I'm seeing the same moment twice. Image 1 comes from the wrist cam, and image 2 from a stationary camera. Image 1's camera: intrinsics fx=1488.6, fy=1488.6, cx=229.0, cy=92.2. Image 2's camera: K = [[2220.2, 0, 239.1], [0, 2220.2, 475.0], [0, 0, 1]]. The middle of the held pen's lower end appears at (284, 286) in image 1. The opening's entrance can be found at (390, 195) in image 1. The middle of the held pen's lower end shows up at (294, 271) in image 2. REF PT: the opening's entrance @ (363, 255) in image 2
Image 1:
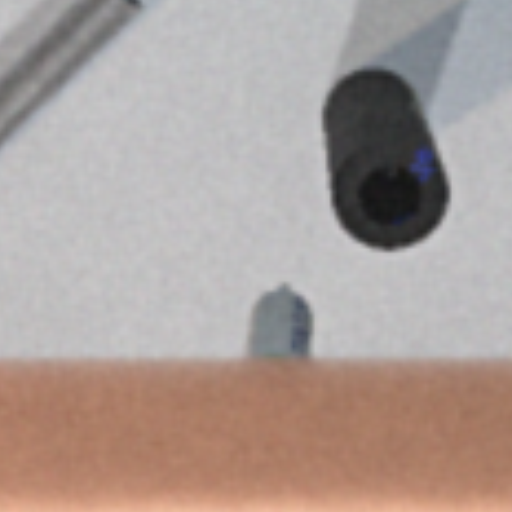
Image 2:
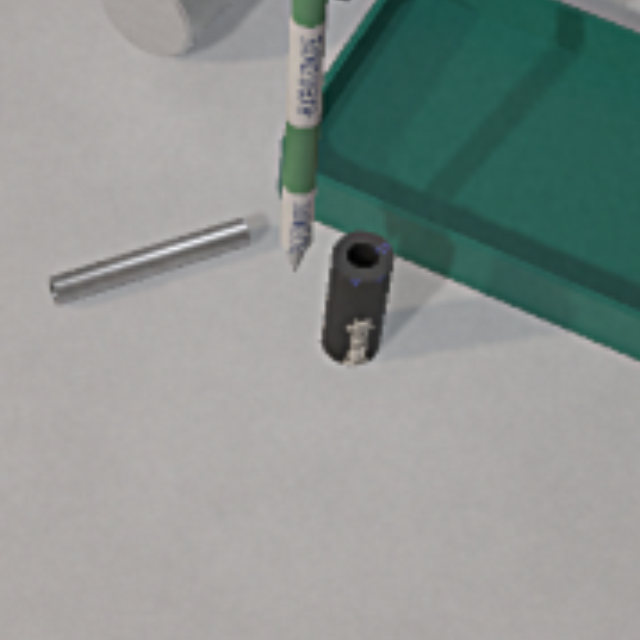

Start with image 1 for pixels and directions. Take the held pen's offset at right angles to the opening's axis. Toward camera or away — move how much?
10.2 mm toward the camera.

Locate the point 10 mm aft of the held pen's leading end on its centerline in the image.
(281, 315)

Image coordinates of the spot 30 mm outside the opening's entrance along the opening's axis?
(412, 288)

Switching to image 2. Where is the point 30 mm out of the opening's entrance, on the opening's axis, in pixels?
(375, 174)

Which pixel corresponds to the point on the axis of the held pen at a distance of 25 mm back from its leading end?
(298, 199)

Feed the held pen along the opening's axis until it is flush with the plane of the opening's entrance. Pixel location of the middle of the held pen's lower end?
(294, 274)

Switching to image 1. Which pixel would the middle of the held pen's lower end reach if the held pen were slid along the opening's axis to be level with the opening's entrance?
(284, 281)

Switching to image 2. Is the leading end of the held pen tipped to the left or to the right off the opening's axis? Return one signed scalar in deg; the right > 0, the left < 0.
+2

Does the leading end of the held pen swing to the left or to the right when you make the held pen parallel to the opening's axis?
left
